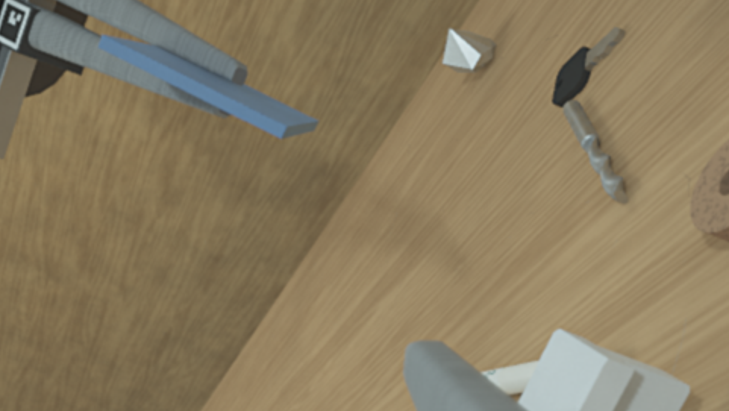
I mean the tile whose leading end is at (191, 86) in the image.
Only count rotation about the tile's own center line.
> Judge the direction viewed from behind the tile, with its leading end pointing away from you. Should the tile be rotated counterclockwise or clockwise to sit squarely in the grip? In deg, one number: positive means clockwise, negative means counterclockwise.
2
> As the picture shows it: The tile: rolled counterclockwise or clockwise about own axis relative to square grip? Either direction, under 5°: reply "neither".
neither
